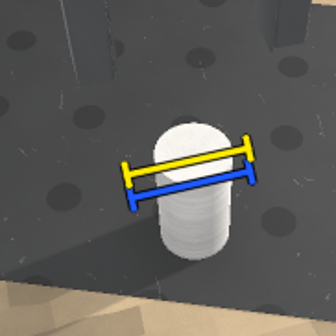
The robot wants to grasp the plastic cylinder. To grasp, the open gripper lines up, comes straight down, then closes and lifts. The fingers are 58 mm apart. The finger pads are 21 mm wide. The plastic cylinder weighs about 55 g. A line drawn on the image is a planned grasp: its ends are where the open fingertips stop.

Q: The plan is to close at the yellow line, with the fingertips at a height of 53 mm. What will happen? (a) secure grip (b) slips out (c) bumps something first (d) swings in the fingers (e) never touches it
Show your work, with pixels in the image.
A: Open fingertips: [126, 175] and [248, 148]
Way in: clear.
The fingers overlap it by 10 mm from their tips.
Width at the pads: 34 mm
Once gripped, the pads press on it head-on.
Weight: about 55 g
Center of mass: [194, 193], 4 mm horizontally from the middle of where it's gripped
The pads can hold that.
Answer: a
